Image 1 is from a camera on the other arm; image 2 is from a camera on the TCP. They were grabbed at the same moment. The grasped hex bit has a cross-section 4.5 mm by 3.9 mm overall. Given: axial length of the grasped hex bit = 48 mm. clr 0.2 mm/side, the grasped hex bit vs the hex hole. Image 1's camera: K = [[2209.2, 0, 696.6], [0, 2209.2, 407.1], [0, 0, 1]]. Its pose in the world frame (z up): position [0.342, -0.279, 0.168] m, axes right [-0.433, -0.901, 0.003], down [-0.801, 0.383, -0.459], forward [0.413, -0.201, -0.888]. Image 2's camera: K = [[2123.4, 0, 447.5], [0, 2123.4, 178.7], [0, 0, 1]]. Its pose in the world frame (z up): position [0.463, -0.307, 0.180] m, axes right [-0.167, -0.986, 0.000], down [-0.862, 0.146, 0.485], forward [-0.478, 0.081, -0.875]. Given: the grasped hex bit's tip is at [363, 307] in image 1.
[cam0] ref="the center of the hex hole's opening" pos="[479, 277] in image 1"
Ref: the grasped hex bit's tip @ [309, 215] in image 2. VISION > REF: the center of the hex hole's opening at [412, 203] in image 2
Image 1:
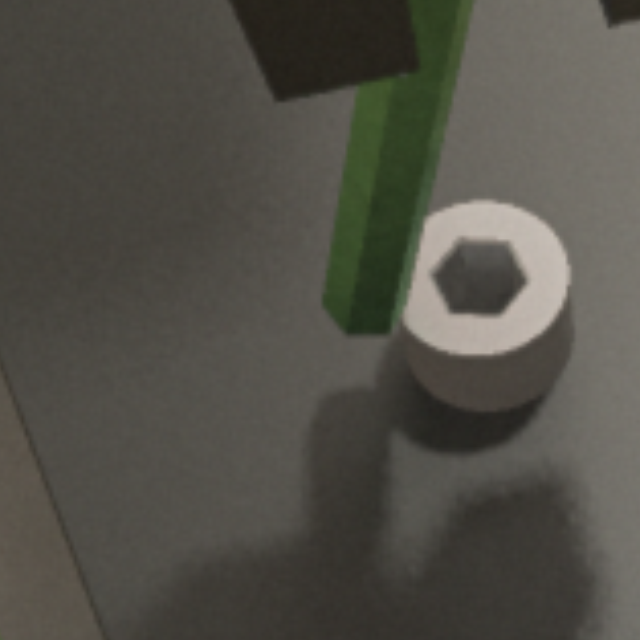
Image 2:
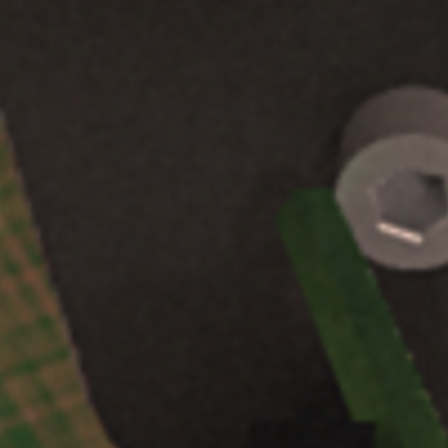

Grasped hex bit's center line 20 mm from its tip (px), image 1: [413, 51]
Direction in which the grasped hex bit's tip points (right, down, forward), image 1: [-0.23, 0.53, 0.81]
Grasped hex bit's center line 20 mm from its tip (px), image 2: [383, 388]
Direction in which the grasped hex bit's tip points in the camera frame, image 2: [-0.25, -0.44, 0.86]
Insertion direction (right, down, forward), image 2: [0.00, -0.48, 0.87]
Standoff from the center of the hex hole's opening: 1 mm
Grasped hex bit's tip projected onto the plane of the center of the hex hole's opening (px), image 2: [310, 210]
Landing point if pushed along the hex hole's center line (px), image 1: [365, 313]
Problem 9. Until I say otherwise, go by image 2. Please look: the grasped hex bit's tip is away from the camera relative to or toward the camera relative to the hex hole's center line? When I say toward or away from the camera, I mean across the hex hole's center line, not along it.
Away
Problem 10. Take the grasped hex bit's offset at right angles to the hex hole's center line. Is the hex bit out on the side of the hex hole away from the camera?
Yes
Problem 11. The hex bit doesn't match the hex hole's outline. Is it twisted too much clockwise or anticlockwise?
anticlockwise
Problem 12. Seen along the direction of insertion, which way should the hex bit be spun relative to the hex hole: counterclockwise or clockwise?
It should be spun clockwise.
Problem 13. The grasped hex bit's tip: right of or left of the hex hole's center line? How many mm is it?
Left, 6 mm
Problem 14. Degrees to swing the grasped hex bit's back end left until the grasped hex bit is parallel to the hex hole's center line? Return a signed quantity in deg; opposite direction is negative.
+14
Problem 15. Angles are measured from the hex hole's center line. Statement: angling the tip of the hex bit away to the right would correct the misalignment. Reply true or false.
true
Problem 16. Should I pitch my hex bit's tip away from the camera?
No.
